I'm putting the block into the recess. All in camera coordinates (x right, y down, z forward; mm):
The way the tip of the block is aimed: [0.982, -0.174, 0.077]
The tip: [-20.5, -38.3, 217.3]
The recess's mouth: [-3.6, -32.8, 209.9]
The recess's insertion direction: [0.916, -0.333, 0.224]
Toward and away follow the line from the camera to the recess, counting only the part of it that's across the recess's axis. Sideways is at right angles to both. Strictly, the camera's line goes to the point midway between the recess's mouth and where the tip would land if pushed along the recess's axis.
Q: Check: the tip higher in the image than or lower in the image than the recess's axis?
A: Higher
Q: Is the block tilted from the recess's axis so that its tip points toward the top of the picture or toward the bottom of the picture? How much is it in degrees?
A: Down, 8°
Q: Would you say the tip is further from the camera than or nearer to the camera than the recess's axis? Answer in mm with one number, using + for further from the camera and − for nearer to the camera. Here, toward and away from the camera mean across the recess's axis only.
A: 12
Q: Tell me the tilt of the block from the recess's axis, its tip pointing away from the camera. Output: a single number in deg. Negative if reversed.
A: -10
